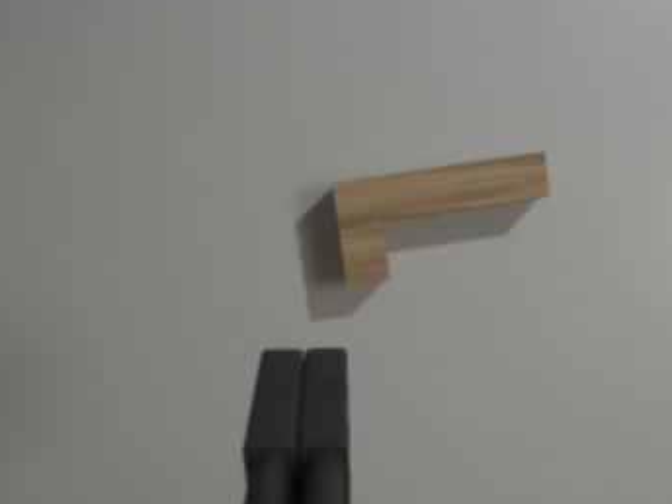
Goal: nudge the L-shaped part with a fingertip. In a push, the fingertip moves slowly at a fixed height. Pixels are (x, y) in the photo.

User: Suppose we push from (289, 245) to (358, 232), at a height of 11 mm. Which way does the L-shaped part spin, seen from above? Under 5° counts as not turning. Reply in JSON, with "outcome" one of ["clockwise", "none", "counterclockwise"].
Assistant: {"outcome": "none"}
